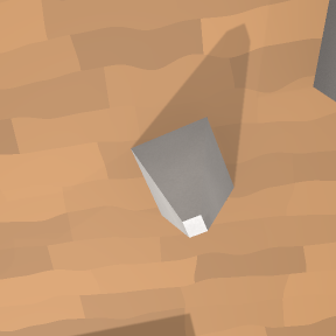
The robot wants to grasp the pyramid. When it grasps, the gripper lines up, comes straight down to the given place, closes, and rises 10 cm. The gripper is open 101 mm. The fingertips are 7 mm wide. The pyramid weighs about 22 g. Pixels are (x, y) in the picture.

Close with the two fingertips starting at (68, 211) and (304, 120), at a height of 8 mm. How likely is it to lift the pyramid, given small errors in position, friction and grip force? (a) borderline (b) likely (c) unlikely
b
